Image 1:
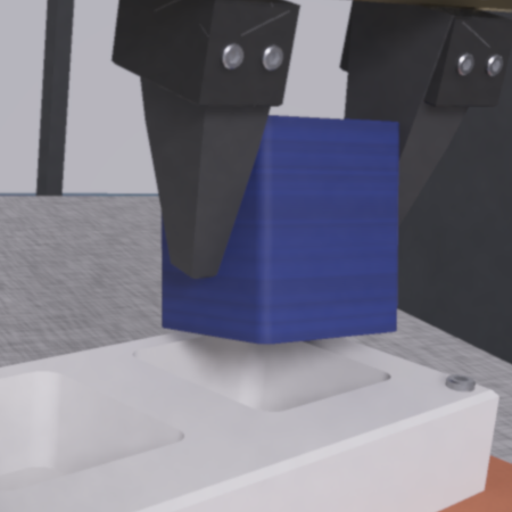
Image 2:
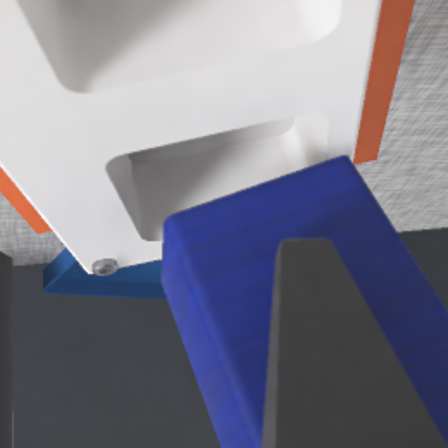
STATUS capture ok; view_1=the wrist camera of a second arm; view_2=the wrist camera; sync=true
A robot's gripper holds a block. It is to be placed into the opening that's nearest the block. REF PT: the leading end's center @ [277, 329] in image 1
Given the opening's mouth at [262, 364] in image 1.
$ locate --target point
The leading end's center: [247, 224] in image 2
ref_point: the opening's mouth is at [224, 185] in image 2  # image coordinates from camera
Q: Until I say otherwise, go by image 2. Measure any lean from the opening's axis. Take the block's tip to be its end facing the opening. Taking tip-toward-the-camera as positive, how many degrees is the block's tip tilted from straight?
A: 4 degrees
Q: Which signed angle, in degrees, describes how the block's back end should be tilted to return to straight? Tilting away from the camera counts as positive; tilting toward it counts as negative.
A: -4°
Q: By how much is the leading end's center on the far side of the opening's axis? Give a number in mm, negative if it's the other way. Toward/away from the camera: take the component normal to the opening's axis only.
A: 6.7
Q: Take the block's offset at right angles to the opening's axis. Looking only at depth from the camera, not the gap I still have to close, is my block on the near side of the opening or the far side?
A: It's on the far side.
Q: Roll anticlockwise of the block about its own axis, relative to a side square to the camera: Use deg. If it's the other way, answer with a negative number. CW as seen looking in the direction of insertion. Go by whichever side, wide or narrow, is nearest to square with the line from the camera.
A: -17
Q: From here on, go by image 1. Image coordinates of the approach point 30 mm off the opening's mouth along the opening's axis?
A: [279, 211]
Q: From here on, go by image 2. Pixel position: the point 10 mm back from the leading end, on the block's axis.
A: [272, 275]
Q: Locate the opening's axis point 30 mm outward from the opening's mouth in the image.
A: [268, 363]
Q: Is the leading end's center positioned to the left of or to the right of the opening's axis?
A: Right
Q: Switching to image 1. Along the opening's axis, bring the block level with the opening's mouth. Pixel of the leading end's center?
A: [274, 355]
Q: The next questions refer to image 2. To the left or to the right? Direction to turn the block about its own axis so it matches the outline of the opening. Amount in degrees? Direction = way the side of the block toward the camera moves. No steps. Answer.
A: Left, 10°
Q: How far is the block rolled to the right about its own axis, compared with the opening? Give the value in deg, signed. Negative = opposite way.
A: 10
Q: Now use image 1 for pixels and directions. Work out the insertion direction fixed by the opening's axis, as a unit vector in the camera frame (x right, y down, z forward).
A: [-0.10, 0.97, 0.24]
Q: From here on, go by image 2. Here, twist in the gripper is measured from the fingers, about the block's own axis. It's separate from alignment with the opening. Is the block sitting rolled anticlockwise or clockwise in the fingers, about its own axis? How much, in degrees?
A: 0°
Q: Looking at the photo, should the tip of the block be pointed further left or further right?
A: It should be pointed further right.
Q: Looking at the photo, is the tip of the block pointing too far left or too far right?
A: It's pointing too far left.
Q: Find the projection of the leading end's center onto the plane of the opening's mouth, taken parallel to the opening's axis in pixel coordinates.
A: [240, 197]
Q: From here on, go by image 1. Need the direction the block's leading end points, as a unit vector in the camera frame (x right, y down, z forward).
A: [0.00, 1.00, 0.06]
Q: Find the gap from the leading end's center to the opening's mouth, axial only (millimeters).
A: 5.3 mm
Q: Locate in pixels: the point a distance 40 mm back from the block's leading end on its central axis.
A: [278, 124]
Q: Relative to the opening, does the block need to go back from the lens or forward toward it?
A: Forward toward the lens, 6.8 mm.
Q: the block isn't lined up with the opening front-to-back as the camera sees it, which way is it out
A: back, away from the camera
